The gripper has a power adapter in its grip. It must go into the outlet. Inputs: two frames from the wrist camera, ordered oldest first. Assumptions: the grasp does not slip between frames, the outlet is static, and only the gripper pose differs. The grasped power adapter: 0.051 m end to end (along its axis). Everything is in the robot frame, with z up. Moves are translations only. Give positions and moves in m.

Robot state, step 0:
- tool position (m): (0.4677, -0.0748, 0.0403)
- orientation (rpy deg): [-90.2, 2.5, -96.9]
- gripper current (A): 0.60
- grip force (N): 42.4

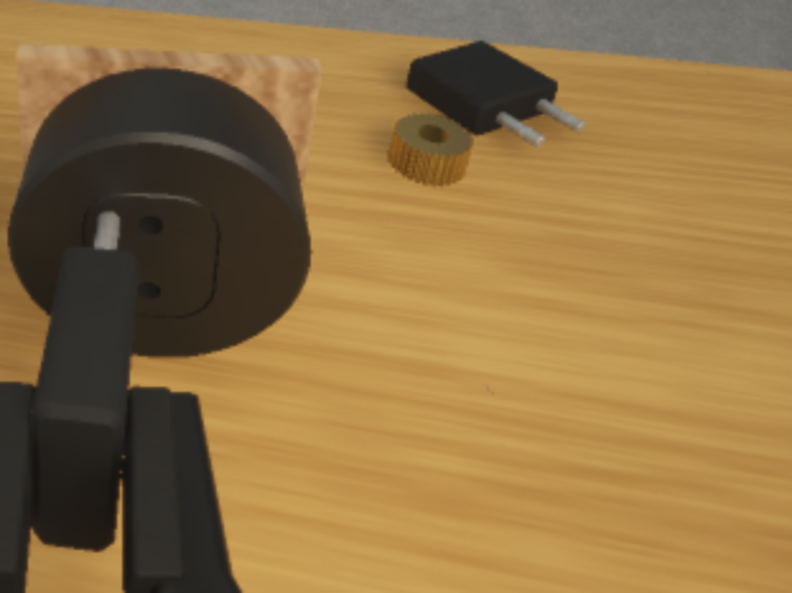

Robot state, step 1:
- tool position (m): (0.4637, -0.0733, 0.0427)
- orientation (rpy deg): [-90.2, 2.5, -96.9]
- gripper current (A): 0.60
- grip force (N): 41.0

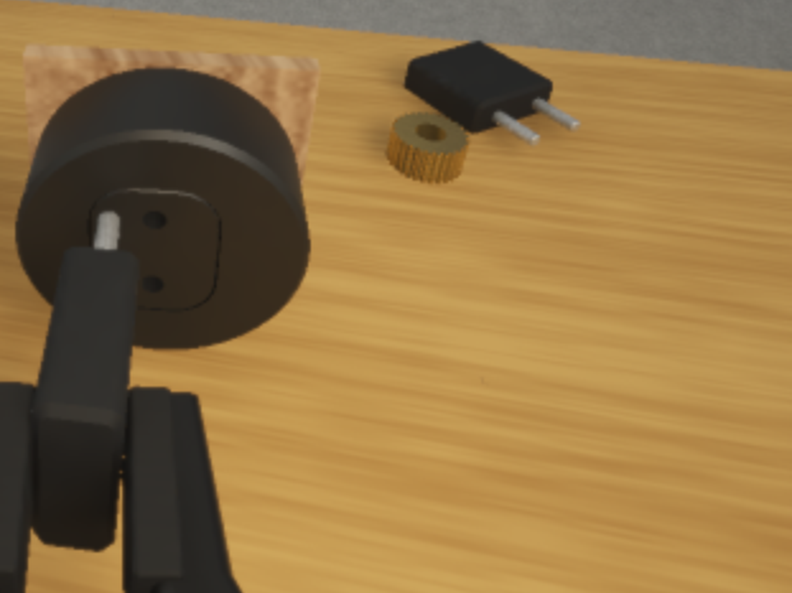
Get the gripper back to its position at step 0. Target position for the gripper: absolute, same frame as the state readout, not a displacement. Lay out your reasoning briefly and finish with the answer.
Now at (0.4637, -0.0733, 0.0427)
Move by (0.0040, -0.0015, -0.0024)
x: 0.4637 + 0.0040 = 0.4677
y: -0.0733 - 0.0015 = -0.0748
z: 0.0427 - 0.0024 = 0.0403
Final answer: (0.4677, -0.0748, 0.0403)
